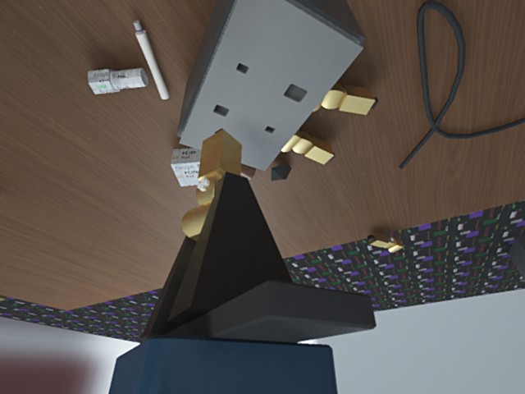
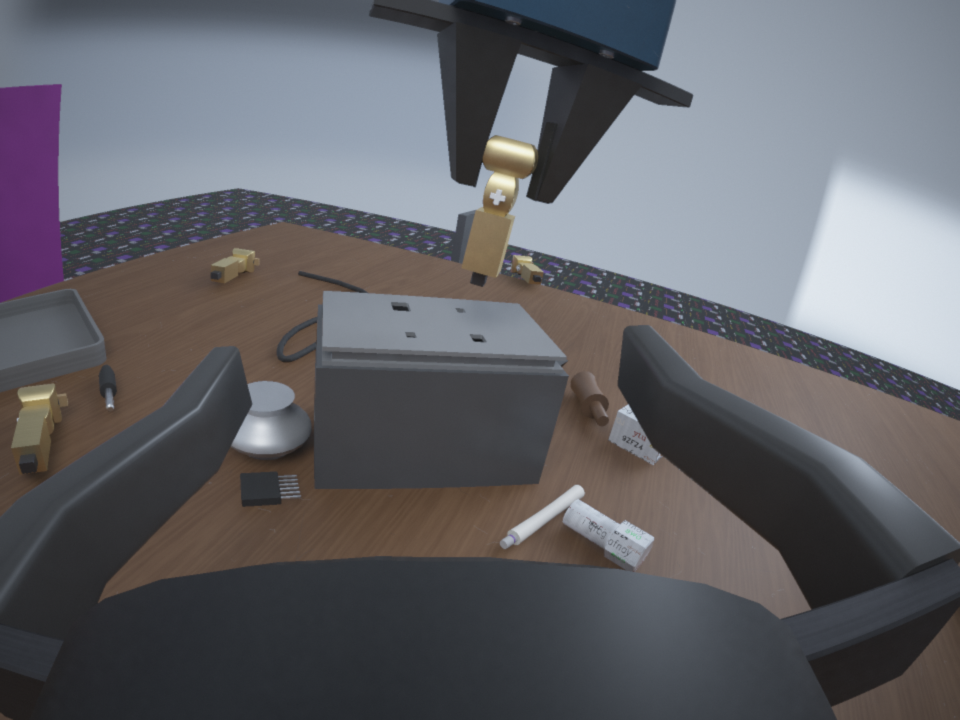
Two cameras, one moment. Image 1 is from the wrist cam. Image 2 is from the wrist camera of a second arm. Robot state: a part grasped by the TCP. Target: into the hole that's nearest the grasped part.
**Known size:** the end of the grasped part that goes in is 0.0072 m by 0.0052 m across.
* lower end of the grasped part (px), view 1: (223, 134)
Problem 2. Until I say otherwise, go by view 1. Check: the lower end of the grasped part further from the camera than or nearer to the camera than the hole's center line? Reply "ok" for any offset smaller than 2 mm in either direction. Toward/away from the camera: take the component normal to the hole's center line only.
nearer
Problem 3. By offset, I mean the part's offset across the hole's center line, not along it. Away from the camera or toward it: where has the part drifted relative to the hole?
Toward it
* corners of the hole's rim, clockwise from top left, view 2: (469, 334), (482, 334), (487, 342), (473, 341)
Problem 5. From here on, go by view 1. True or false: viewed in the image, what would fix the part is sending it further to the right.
False
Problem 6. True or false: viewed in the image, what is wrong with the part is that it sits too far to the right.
True
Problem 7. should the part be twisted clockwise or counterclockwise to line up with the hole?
counterclockwise
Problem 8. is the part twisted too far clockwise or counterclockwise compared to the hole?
clockwise
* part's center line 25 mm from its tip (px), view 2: (494, 219)
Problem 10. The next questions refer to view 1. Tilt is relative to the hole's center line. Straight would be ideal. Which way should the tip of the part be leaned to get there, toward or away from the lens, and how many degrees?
Away from the lens, 4°
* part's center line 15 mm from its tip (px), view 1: (221, 158)
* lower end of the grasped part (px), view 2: (477, 283)
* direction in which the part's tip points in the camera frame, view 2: [-0.24, 0.89, 0.39]
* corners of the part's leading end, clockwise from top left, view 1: (214, 132), (222, 127), (232, 136), (224, 140)
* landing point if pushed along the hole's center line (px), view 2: (468, 337)
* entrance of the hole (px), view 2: (478, 338)
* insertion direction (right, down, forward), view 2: [-0.17, 0.89, 0.42]
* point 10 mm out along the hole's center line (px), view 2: (482, 314)
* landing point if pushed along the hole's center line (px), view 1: (224, 105)
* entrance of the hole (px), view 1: (221, 110)
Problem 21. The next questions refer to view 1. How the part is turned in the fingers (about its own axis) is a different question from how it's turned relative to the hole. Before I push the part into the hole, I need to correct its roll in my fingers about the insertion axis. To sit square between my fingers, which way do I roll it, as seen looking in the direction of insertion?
Counterclockwise
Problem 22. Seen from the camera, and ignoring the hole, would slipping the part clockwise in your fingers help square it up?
No
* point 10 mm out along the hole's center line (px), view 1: (220, 123)
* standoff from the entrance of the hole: 22.2 mm
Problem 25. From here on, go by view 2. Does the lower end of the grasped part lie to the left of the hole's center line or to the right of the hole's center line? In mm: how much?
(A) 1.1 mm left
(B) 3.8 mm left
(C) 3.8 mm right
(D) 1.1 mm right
B
